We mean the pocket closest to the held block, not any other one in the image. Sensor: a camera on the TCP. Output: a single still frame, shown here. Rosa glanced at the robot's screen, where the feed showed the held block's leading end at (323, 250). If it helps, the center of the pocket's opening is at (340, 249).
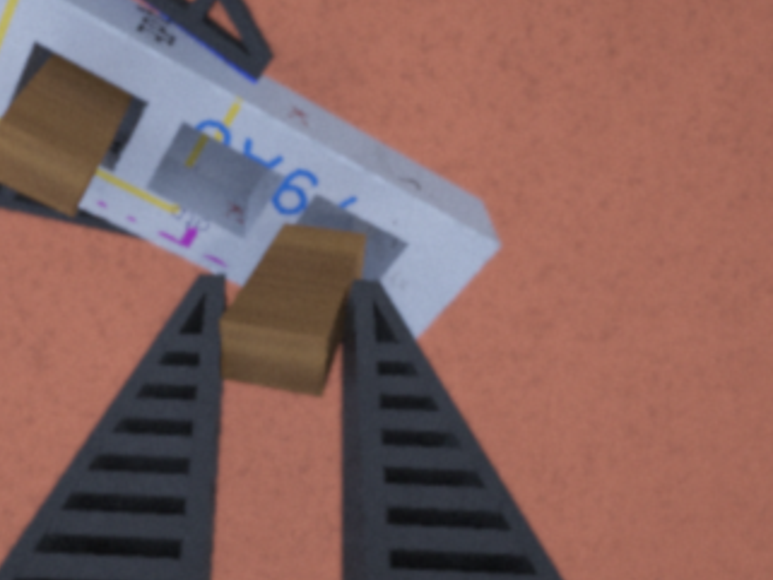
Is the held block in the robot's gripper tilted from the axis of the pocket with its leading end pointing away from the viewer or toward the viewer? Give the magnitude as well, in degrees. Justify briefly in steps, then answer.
Leading end at (323, 250)
30 mm back along its center line: (283, 332)
If it were straight, that would be at (331, 364)
The difference has a component of 30.1 px toward the viewer
At about 5.53 px/mm, that's 30.1 / 5.53 = 5.4 mm
Its tail end leans asin(5.4 / 30) = 10° that way, so its leading end points away from the viewer
Answer: away, 10°
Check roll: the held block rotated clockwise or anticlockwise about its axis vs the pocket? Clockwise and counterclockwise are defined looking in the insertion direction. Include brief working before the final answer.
Across its leading end, its midline runs from (287, 245) to (360, 256)
Matched to the pocket, that would run from (293, 229) to (354, 271)
So it's rolled about 29° anticlockwise
Answer: anticlockwise
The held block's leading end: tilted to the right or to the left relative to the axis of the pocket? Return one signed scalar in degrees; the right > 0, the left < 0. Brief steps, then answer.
Leading end at (323, 250)
30 mm back along its center line: (283, 332)
If it were straight, that would be at (331, 364)
The difference has a component of 43.9 px to the left
At about 7.16 px/mm, that's 43.9 / 7.16 = 6.1 mm
Its tail end leans asin(6.1 / 30) = 12° that way, so its leading end points to the right
Answer: +12
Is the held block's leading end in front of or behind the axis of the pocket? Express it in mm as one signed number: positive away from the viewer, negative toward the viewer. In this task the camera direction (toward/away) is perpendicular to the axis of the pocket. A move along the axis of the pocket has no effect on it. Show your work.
Leading end at (323, 250), pocket at (340, 249)
Gap along the axis ≈ 3.5 mm
Pushed straight in, it lands at (323, 240)
Its miss has a component of 10.2 px toward the viewer
Scale that way ≈ 4.75 px/mm
Offset = 10.2 / 4.75 = 2.1 mm
Answer: -2.1
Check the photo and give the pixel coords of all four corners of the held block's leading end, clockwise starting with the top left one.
(288, 225), (362, 235), (358, 276), (286, 265)
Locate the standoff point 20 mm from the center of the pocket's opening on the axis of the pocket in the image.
(347, 316)
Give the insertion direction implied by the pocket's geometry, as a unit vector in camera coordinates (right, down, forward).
[0.04, -0.56, 0.83]
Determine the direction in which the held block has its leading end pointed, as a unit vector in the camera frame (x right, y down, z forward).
[0.26, -0.40, 0.88]
